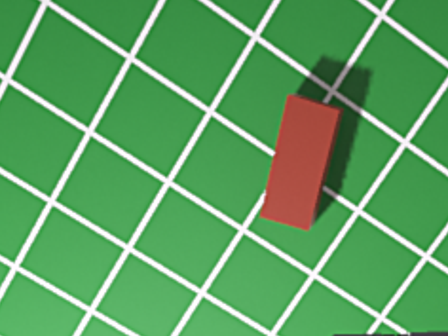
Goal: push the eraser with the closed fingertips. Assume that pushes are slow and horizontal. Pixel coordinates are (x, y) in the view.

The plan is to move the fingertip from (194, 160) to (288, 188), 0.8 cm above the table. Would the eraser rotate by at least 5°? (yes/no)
yes
